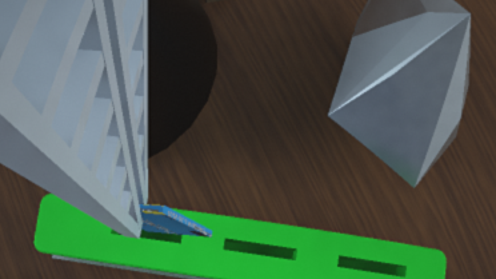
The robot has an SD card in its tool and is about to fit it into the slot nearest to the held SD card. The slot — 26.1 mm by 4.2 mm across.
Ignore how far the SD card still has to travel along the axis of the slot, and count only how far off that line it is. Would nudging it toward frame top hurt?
No

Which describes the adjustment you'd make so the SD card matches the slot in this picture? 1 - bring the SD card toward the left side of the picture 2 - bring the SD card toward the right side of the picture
1

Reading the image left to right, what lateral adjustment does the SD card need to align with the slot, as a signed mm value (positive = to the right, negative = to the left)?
-13.5 mm

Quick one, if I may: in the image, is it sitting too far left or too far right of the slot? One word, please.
right

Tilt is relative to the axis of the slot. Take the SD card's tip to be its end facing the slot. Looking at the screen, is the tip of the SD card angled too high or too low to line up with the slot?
Too low

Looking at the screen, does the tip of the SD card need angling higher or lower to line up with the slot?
Higher

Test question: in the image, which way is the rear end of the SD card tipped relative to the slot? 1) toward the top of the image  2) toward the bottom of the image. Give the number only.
1

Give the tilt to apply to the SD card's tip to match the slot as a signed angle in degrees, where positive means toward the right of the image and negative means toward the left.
-20.5°
